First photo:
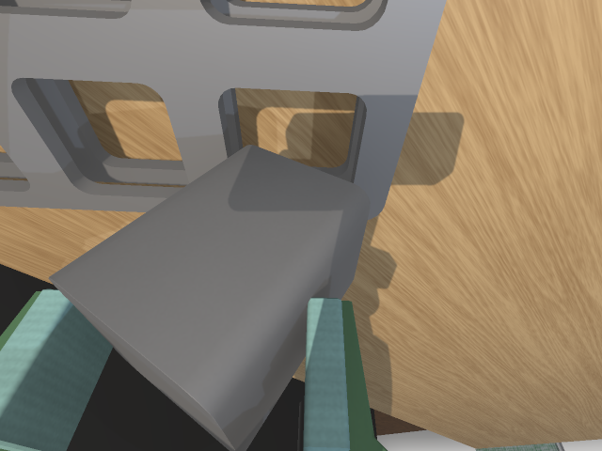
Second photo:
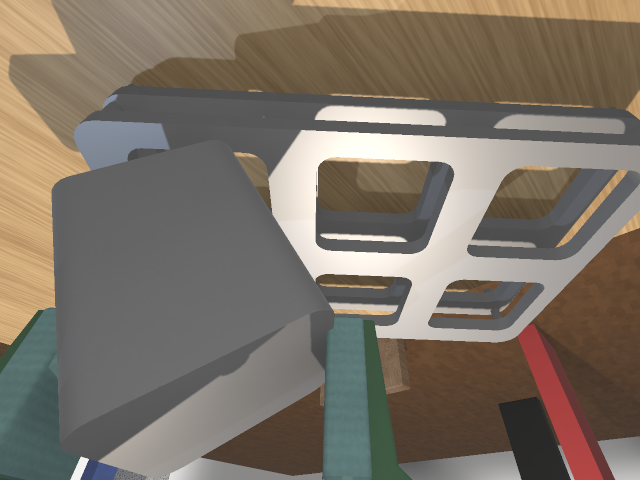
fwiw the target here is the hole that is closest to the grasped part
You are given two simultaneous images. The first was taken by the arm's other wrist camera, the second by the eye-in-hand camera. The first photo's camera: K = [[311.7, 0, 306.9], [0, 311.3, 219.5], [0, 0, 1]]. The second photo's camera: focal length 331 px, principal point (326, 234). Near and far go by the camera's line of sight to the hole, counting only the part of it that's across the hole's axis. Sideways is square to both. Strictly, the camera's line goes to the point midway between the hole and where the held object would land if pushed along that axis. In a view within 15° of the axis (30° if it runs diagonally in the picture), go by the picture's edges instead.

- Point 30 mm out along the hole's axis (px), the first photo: (286, 217)
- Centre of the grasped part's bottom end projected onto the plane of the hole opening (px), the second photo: (191, 179)
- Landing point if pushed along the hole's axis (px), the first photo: (302, 181)
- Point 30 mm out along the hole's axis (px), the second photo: (183, 269)

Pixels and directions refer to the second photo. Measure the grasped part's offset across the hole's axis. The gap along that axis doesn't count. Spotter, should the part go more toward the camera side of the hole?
No

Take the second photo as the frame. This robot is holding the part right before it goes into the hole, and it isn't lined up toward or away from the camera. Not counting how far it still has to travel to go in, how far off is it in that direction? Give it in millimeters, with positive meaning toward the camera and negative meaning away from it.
+8 mm

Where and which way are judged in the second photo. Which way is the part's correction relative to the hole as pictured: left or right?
Right

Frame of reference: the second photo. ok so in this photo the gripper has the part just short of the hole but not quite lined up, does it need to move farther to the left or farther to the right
farther to the right

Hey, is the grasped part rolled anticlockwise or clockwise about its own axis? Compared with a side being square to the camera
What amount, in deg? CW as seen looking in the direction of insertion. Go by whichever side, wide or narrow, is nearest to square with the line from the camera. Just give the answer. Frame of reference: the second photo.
4 degrees anticlockwise
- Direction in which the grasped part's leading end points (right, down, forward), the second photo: [-0.49, -0.66, 0.57]
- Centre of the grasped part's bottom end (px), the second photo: (171, 218)
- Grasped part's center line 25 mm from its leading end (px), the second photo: (192, 279)
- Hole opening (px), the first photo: (292, 155)

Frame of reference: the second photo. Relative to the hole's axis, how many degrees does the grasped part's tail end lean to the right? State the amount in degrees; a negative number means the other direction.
27
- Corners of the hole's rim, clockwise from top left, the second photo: (120, 147), (265, 153), (276, 248), (166, 243)
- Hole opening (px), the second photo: (209, 204)
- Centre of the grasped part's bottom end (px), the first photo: (300, 219)
